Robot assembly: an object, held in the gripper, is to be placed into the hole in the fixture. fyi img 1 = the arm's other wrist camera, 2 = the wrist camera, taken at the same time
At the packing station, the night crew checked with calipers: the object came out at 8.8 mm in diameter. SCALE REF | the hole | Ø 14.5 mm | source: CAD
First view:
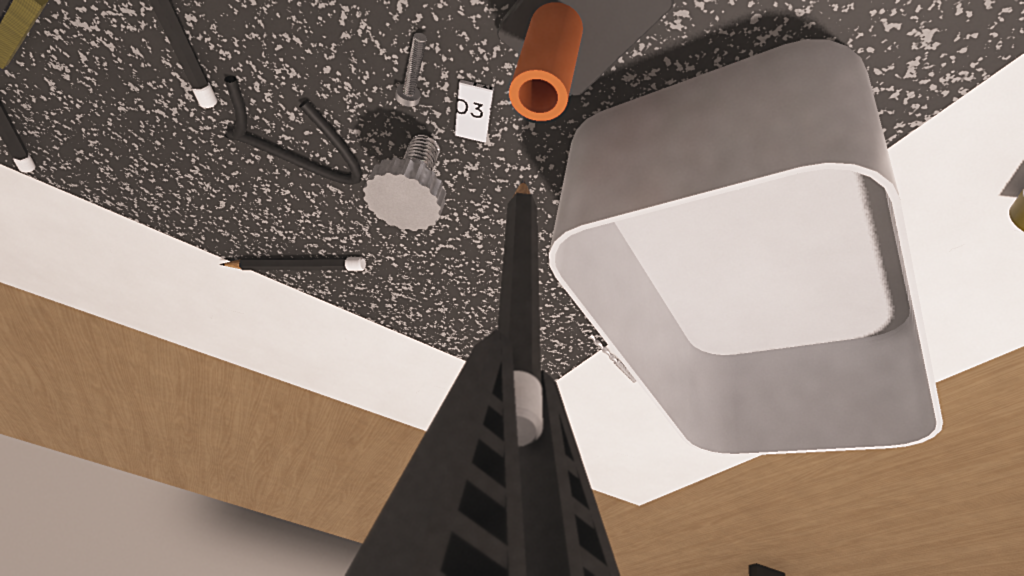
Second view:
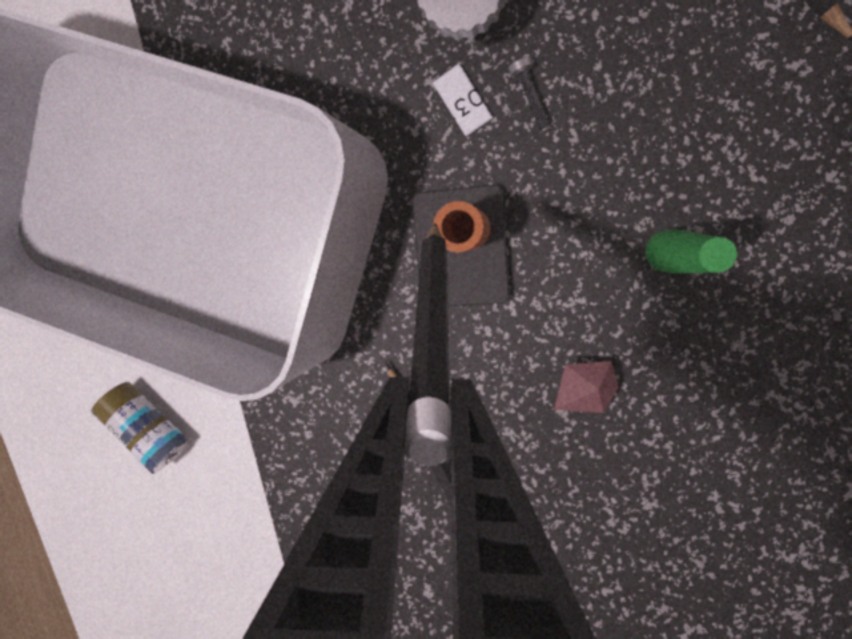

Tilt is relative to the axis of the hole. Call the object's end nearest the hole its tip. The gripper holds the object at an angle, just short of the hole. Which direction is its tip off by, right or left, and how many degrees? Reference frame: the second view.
Left, 8 degrees
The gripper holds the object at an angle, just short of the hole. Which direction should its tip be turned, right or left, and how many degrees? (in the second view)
Right, 8 degrees
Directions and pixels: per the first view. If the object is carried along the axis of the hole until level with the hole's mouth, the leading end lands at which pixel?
[543, 101]
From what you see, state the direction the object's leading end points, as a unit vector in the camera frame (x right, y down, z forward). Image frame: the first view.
[0.03, -0.51, 0.86]
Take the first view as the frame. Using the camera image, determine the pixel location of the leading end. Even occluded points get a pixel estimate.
[523, 181]
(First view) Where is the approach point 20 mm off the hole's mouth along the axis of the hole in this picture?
[528, 131]
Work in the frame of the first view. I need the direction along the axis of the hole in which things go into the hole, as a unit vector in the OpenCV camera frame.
[0.19, -0.78, 0.59]
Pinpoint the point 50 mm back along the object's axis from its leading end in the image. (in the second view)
[433, 289]
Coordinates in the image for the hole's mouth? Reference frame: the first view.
[538, 96]
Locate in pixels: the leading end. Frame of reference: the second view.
[435, 224]
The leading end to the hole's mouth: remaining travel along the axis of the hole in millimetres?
42 mm
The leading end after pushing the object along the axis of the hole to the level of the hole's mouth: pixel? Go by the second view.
[451, 226]
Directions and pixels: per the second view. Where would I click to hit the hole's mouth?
[457, 226]
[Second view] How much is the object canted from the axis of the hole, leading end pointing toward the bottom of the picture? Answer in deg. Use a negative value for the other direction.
-23
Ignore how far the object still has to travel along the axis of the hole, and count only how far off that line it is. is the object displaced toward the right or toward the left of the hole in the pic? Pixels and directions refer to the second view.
toward the left
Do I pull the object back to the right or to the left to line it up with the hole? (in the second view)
right
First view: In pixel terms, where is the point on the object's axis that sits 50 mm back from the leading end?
[521, 252]
